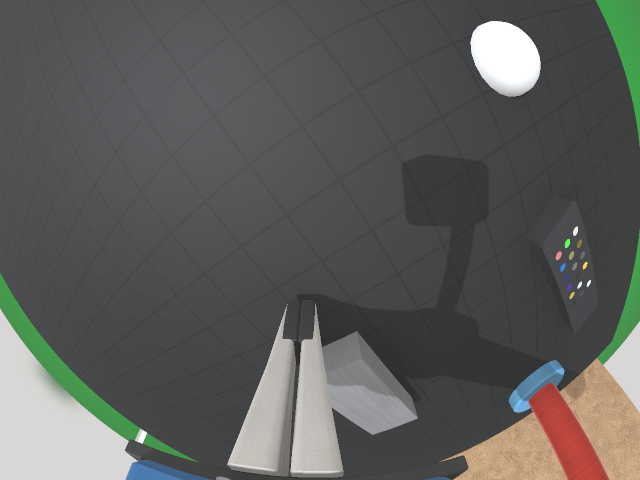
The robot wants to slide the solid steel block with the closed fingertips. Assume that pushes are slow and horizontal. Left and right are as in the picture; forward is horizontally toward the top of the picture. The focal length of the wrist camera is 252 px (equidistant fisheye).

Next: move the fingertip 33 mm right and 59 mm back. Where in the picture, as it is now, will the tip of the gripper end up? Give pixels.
[351, 373]

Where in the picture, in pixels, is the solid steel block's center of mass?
[366, 393]

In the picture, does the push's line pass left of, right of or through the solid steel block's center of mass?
Through it

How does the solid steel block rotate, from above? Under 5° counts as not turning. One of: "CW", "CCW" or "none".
none

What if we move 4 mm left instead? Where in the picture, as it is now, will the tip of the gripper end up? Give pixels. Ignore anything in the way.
[296, 312]

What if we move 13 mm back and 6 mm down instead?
[303, 322]

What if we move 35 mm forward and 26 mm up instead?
[295, 287]

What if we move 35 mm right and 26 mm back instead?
[358, 341]
